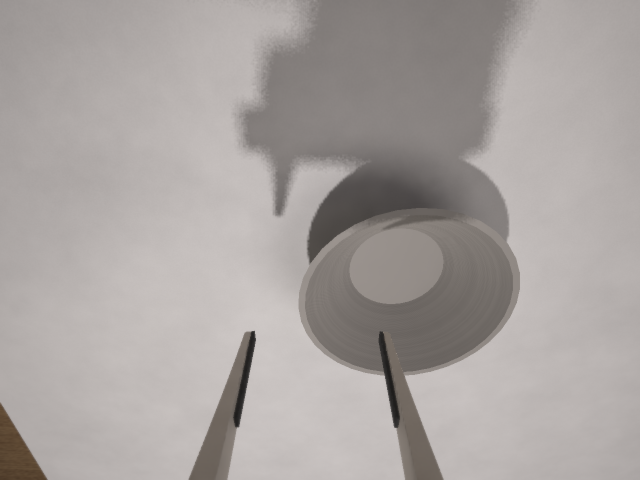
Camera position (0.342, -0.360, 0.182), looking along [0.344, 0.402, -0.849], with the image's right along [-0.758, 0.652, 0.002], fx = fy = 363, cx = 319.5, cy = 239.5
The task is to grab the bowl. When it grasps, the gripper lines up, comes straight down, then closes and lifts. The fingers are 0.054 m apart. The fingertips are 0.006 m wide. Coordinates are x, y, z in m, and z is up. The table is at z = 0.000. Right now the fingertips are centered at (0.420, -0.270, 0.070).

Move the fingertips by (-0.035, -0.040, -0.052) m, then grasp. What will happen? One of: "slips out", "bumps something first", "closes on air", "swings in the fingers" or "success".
closes on air

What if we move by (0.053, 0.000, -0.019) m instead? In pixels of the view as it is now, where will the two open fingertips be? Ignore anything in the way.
(191, 354) and (292, 354)

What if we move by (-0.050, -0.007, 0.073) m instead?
(346, 468) and (602, 468)
